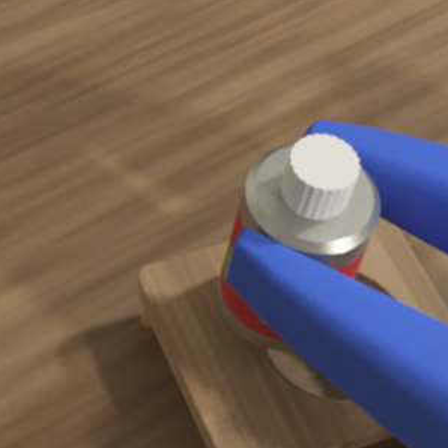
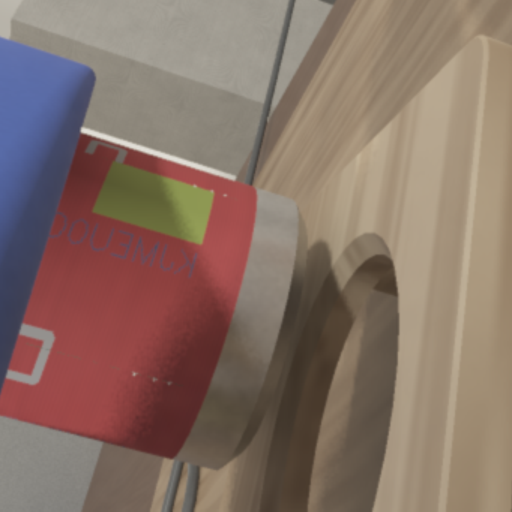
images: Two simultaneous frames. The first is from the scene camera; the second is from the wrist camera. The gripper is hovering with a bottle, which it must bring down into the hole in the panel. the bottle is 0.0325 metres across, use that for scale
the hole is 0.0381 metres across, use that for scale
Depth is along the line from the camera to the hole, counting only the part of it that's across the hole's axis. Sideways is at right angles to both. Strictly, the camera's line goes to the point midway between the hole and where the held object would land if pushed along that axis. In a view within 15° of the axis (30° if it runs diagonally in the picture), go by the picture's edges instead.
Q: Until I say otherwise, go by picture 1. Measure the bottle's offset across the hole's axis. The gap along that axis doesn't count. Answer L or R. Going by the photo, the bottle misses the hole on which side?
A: L

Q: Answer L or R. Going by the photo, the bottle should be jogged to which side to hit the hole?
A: R

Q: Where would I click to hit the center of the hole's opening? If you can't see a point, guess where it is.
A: (334, 331)

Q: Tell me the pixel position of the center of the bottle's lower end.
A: (276, 300)

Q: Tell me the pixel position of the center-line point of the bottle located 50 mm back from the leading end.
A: (314, 191)

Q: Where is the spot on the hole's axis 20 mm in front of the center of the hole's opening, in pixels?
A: (351, 292)

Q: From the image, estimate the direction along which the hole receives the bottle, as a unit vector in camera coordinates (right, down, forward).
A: [-0.08, 0.62, 0.78]

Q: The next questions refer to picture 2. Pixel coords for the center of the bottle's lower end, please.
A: (267, 329)

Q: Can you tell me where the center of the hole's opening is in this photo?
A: (320, 426)

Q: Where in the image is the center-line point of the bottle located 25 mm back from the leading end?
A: (77, 274)

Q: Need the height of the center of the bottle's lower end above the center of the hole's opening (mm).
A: 5.5 mm

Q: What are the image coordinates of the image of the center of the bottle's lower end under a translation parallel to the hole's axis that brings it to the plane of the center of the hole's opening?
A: (307, 340)

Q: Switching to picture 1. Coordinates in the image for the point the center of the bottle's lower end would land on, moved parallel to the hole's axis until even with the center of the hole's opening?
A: (273, 311)

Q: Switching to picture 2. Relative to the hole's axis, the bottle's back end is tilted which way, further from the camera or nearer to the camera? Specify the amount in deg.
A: 0°
